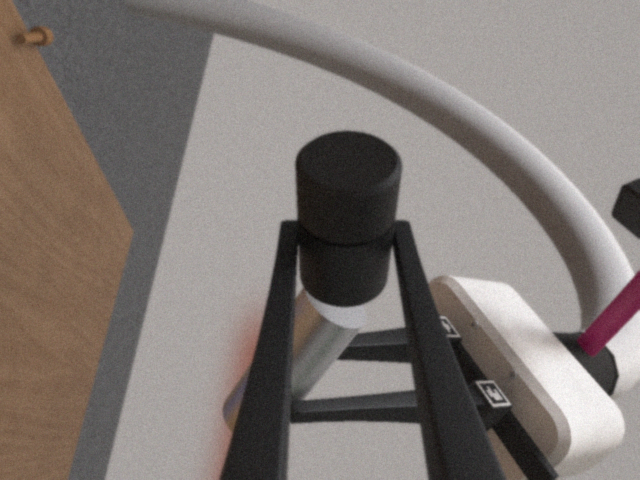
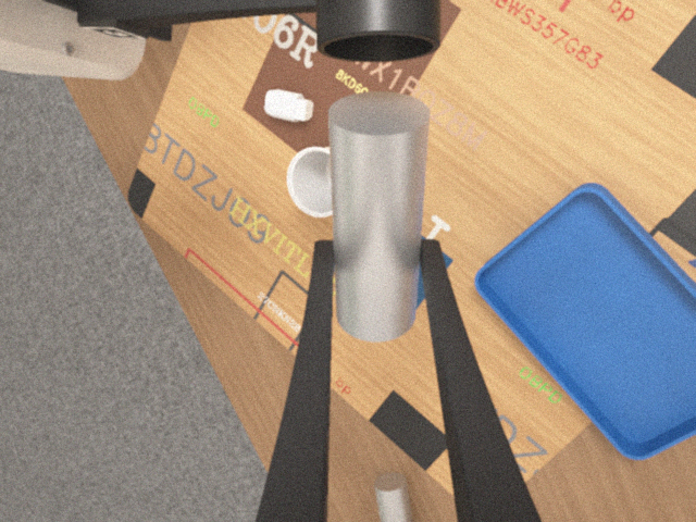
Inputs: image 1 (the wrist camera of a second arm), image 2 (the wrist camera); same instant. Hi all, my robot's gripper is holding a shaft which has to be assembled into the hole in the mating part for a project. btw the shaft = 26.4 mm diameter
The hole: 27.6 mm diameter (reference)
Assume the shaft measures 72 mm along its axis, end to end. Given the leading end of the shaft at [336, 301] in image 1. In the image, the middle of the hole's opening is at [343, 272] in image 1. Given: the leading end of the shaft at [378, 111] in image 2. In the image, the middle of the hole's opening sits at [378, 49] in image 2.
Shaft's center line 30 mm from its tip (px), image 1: [297, 354]
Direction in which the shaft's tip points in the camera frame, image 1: [0.50, -0.74, -0.45]
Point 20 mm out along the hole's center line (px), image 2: [378, 129]
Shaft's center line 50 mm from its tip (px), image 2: [376, 262]
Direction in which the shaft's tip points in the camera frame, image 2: [-0.02, -0.78, -0.62]
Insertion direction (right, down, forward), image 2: [-0.01, -0.99, -0.10]
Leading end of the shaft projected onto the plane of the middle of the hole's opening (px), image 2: [378, 51]
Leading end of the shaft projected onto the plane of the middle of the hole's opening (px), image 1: [337, 274]
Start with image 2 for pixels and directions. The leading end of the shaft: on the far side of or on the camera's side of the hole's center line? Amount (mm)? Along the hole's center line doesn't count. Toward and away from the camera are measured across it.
Far side, 2.4 mm
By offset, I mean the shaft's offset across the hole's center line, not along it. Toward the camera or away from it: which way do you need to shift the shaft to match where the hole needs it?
Toward
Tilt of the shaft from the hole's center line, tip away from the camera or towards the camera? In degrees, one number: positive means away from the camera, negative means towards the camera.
-33
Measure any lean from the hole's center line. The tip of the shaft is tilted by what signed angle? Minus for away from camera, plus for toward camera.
+33°
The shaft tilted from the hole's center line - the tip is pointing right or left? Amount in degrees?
Right, 1 degree
